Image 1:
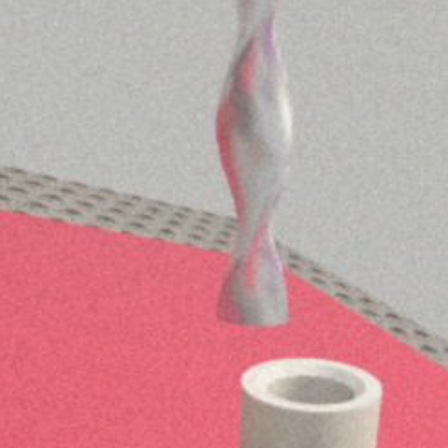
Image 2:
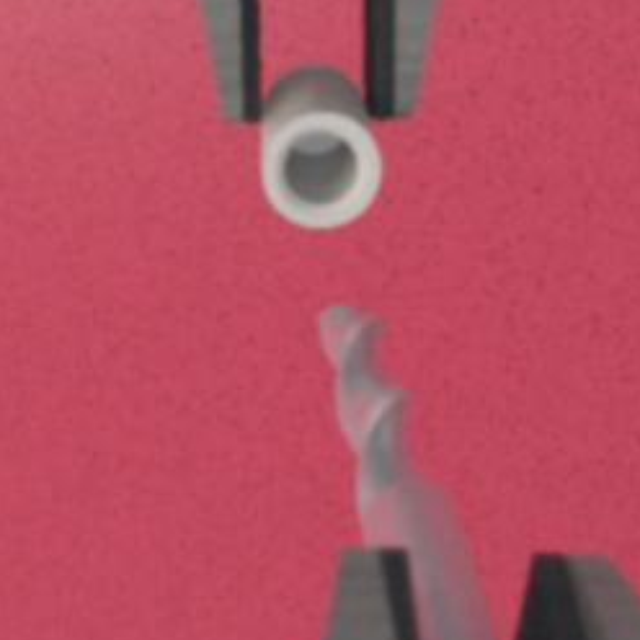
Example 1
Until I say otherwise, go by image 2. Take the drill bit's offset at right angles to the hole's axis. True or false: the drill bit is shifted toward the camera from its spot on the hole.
False

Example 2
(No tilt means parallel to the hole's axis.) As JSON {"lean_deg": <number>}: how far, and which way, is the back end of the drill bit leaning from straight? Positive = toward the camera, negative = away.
{"lean_deg": 2}

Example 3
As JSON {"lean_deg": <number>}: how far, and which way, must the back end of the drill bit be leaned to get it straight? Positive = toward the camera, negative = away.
{"lean_deg": -2}

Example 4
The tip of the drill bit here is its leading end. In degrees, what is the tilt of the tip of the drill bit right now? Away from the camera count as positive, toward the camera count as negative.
+2°

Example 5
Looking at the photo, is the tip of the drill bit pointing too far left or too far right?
It's pointing too far left.

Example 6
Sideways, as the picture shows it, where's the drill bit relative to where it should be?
Too far right

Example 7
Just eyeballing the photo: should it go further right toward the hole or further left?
It should go further left.

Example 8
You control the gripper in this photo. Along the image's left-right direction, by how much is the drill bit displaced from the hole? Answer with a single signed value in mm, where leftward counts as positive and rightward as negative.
-0.9 mm
